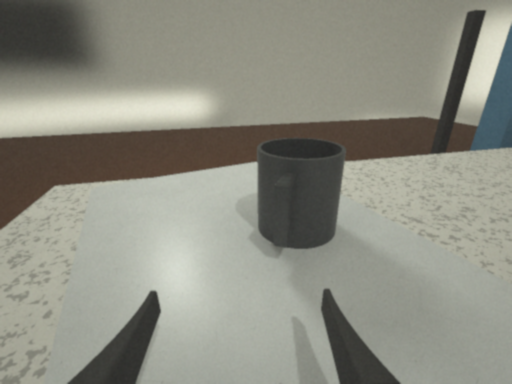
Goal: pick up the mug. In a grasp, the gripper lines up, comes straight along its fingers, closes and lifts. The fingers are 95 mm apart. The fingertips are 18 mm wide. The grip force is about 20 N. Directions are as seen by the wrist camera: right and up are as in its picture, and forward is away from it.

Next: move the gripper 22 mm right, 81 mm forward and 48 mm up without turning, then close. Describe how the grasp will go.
It's held firmly, and lifts cleanly.

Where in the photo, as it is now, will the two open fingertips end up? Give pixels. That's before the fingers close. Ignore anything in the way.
(217, 208) and (324, 207)
